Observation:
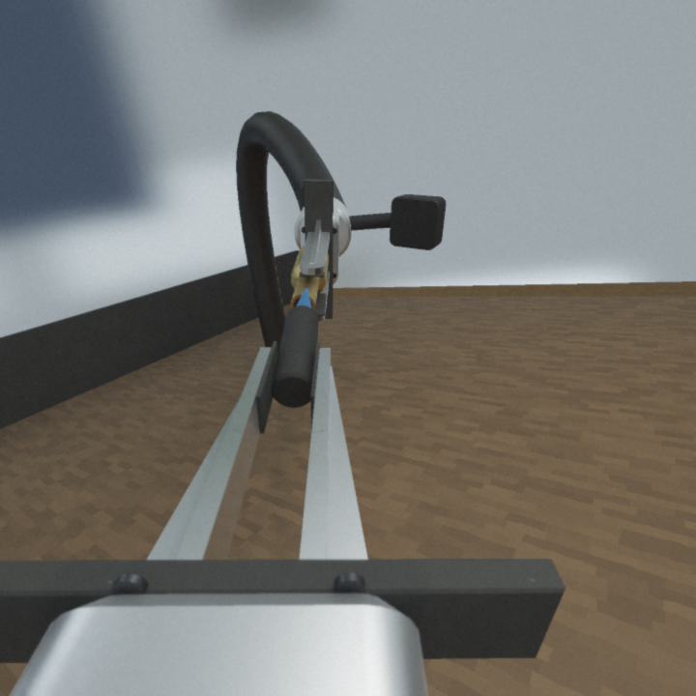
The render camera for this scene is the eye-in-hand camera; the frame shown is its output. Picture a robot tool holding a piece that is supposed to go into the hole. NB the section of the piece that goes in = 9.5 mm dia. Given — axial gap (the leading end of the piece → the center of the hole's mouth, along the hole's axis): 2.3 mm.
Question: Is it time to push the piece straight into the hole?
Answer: No. Tilt the piece's tail end 2° closer to the camera, pivoting on its tip. Move the piece 9.9 mm farther from the camera. Then slide it straight in.
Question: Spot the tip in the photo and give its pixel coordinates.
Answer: [306, 290]
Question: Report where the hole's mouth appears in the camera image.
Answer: [302, 306]
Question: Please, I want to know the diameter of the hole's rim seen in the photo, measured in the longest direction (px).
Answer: 19
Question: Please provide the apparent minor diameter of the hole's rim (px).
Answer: 18
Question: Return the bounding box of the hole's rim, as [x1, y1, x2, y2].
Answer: [293, 297, 312, 314]
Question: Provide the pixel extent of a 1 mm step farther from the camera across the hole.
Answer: 1.8
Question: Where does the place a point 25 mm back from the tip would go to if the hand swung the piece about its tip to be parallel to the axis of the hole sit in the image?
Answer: [302, 308]
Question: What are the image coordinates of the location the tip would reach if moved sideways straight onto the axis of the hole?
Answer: [302, 307]
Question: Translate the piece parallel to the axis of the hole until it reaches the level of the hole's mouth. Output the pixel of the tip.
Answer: [306, 288]
